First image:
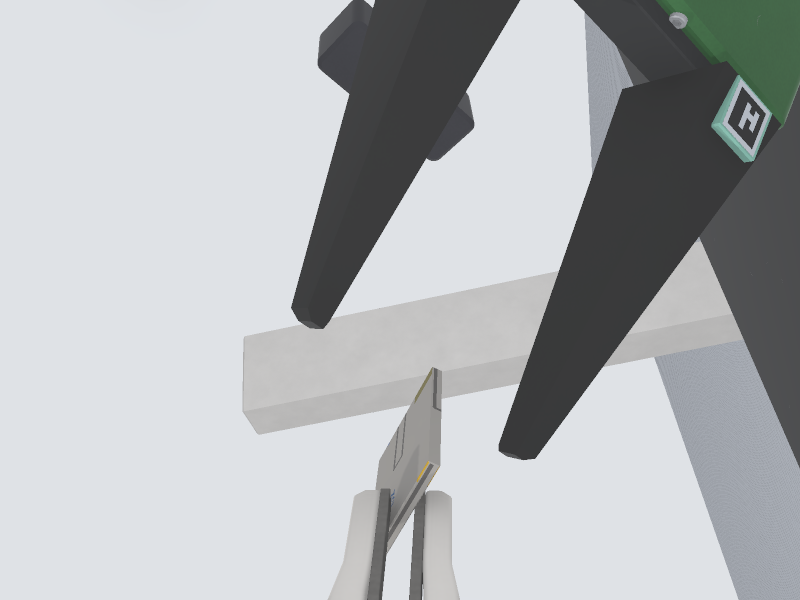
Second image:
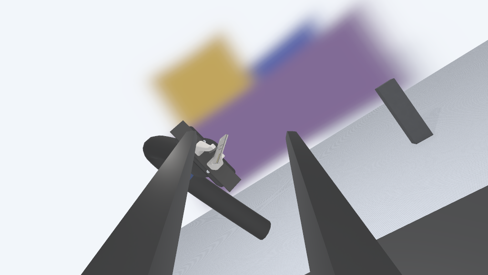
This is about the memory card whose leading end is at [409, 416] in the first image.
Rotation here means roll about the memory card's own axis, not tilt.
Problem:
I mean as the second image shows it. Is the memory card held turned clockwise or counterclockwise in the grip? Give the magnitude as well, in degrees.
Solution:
counterclockwise, 27°

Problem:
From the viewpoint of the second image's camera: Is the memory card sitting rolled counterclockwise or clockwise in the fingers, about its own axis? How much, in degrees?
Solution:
counterclockwise, 27°

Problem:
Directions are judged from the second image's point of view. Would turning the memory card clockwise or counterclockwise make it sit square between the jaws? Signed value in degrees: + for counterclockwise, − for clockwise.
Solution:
-27

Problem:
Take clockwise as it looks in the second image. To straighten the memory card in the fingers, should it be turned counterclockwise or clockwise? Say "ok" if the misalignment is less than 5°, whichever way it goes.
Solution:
clockwise
